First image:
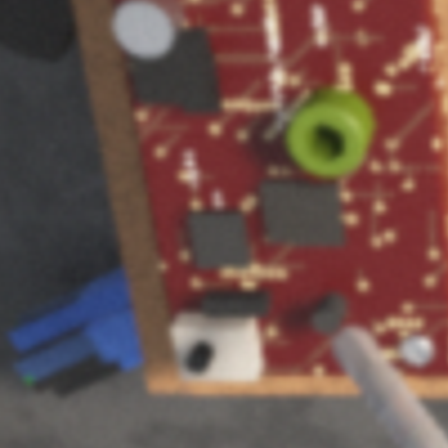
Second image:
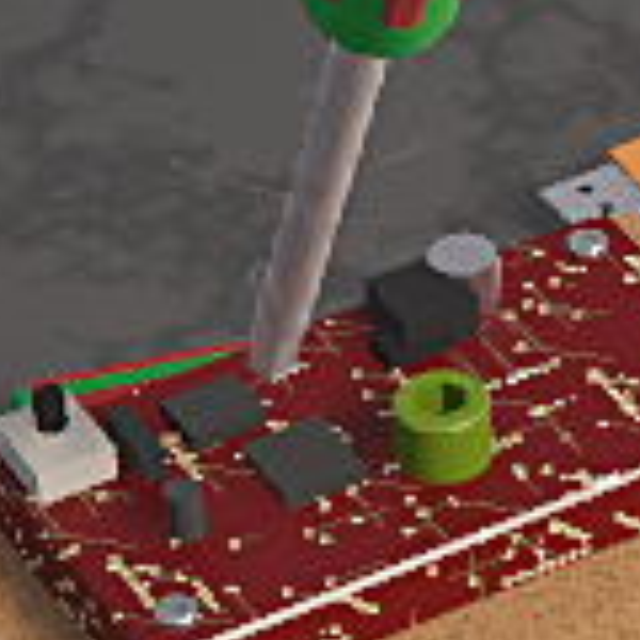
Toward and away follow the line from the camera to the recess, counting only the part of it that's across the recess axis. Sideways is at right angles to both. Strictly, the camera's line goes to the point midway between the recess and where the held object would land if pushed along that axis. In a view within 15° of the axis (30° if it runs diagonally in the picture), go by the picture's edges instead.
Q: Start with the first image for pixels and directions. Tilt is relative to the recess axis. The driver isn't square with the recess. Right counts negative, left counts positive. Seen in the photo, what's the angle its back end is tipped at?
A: -29°

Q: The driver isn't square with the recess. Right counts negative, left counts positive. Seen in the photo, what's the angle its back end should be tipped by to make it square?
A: 29°

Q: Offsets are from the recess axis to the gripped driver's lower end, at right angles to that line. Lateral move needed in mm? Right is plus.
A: -13.1 mm

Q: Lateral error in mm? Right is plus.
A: 13.1 mm

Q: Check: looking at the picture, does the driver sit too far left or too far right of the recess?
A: Too far right

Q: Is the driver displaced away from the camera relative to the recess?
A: Yes
